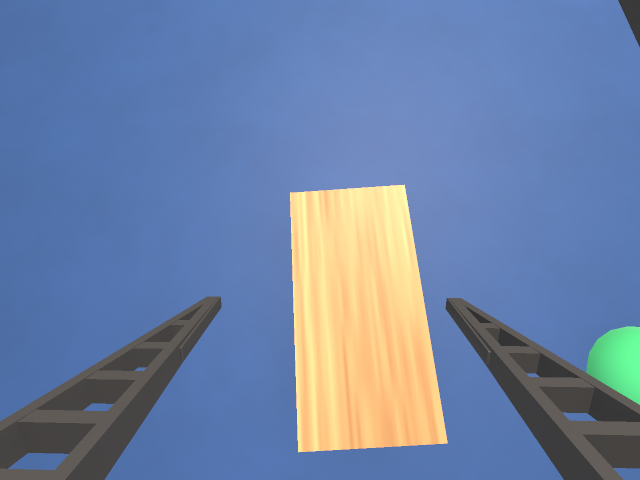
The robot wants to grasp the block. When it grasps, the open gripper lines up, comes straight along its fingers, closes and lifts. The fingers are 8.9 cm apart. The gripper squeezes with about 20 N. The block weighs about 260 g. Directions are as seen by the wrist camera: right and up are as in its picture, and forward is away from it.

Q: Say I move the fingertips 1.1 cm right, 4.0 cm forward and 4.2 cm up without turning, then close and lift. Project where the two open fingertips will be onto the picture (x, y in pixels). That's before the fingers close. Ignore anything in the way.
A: [264, 207] and [436, 206]

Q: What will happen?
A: It's held firmly, and lifts cleanly.
